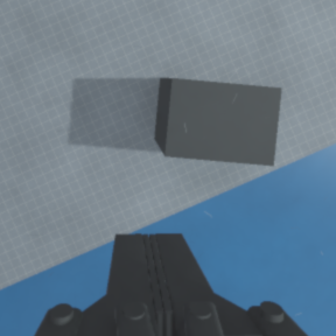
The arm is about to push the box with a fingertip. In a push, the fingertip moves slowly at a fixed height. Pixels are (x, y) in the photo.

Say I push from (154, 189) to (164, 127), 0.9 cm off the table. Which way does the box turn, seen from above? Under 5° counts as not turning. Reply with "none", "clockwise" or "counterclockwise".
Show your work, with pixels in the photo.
In the photo, it goes mostly up.
The center of mass is at (209, 116). Projected to the push's height, it's at (201, 113).
The push's line passes left of the center of mass.
Pushing up, left of the center of mass, turns it clockwise.
Answer: clockwise
